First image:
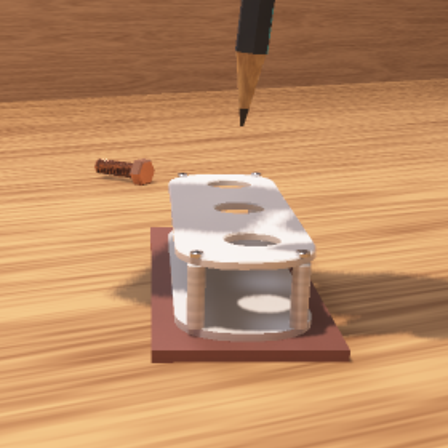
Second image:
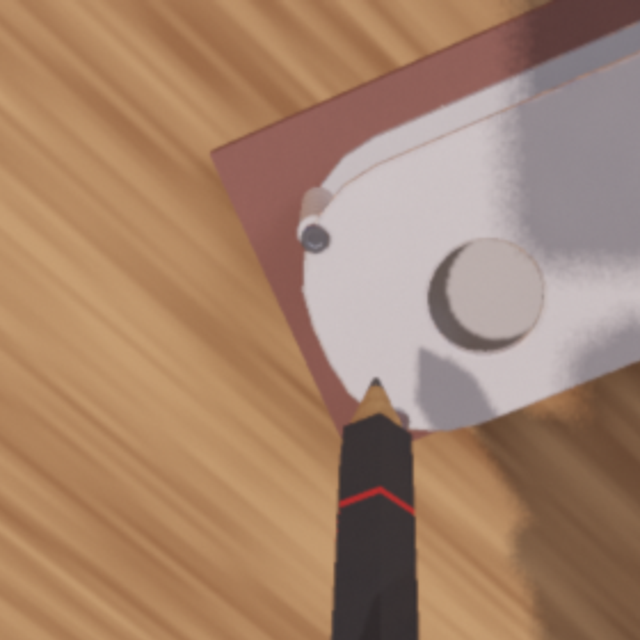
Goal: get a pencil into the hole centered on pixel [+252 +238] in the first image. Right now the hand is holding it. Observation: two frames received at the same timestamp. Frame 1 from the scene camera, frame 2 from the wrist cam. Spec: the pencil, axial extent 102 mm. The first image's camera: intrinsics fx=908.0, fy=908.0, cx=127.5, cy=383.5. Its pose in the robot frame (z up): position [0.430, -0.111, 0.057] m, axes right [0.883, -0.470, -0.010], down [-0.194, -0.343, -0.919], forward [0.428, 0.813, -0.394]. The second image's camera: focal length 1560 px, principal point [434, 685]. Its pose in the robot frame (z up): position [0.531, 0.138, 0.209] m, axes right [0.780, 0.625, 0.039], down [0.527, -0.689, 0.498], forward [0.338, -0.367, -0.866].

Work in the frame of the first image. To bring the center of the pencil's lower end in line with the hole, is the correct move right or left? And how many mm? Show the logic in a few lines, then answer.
Leading end at [241, 126], hole at [252, 238]
Gap along the axis ≈ 33.5 mm
Pushed straight in, it lands at [237, 252]
Its miss has a component of 15.1 px left
Scale that way ≈ 3.58 px/mm
Offset = 15.1 / 3.58 = 4.2 mm
So: 4.2 mm right
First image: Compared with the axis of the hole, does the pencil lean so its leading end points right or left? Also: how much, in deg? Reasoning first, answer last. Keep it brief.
Leading end at [241, 126]
20 mm back along its center line: [252, 44]
If it were straight, that would be at [245, 43]
The difference has a component of 7.3 px right
At about 4.02 px/mm, that's 7.3 / 4.02 = 1.8 mm
Its rear end leans asin(1.8 / 20) = 5° that way, so its leading end points left
So: 5° left
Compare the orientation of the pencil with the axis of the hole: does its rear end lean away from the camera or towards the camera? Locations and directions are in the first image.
towards
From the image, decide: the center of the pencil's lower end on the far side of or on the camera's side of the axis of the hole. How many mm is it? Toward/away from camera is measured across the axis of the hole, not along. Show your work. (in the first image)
The first image: leading end at [241, 126], hole at [252, 238]
The second image: leading end at [375, 380], hole at [485, 300]
Let g be the gap along the axis, d the offset away from the first image's camera, and s the offset to the right in the first image
s ≈ -4.2 mm
In the first image it looks 28.8 mm out along the axis: 0.97 g + 0.24 d = 28.8
In the second image it looks -15.3 mm across the axis (right is positive): 1.0 d + 0.03 s = -15.3
Solving: g = 33.4 mm, d = -15.2 mm
So: 15.2 mm to the camera's side
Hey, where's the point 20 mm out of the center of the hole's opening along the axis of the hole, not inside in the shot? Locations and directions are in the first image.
[255, 168]
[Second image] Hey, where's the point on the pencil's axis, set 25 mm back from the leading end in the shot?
[375, 476]
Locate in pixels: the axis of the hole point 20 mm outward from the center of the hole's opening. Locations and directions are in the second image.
[496, 343]
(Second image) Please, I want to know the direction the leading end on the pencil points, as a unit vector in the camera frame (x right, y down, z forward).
[-0.03, -0.58, 0.81]
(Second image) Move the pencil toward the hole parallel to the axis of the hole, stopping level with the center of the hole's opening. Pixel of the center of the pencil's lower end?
[374, 301]
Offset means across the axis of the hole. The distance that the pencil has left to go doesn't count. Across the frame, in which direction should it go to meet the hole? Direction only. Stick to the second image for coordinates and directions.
right
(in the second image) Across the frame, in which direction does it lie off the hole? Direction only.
left
